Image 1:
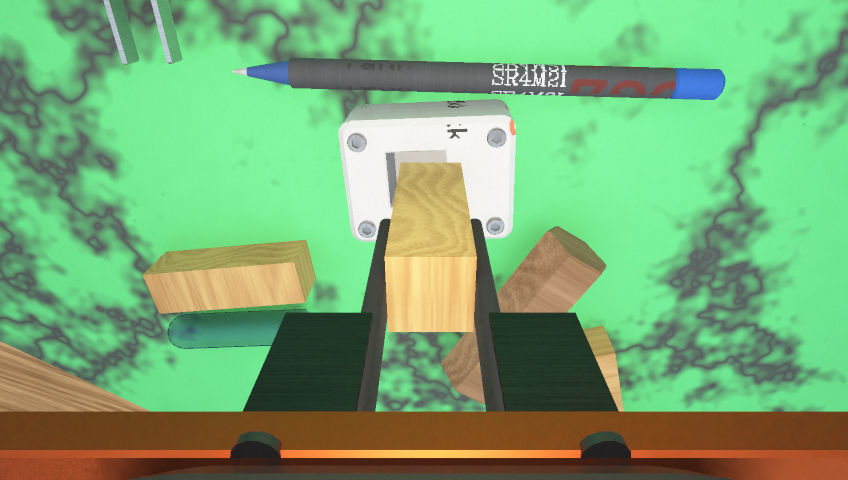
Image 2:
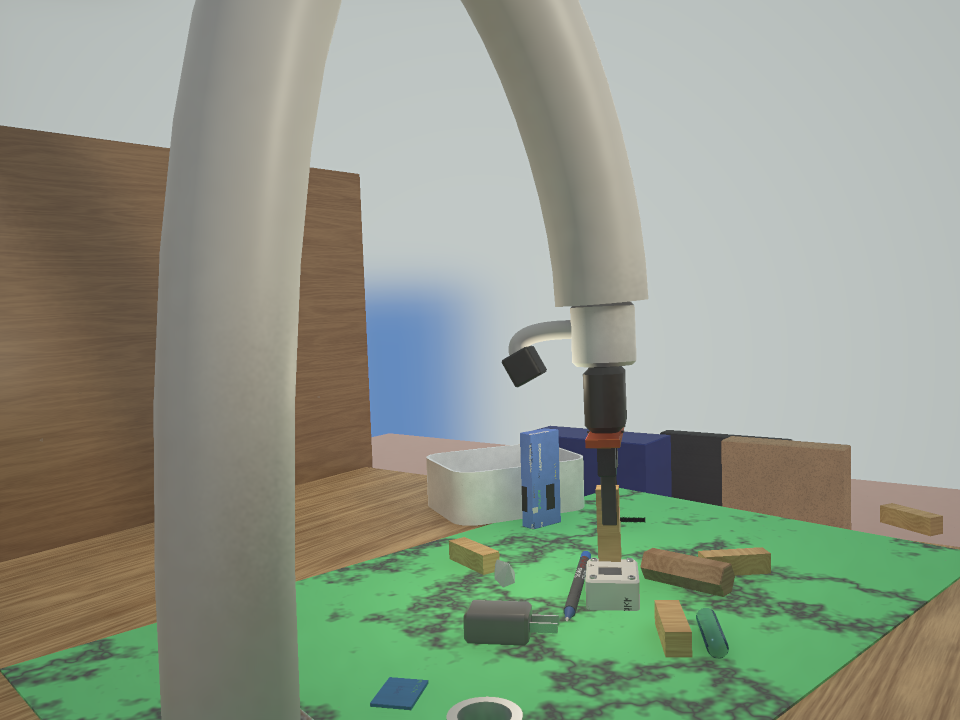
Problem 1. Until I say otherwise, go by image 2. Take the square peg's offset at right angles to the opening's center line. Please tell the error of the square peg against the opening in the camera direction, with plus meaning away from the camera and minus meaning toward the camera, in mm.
+4.3 mm
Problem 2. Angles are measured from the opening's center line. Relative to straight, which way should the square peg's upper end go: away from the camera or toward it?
Its upper end should go toward the camera.
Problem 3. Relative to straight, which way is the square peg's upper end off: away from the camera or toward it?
Its upper end is off away from the camera.
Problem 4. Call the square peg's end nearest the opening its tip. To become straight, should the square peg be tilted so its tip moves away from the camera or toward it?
It should be tilted so its tip moves away from the camera.
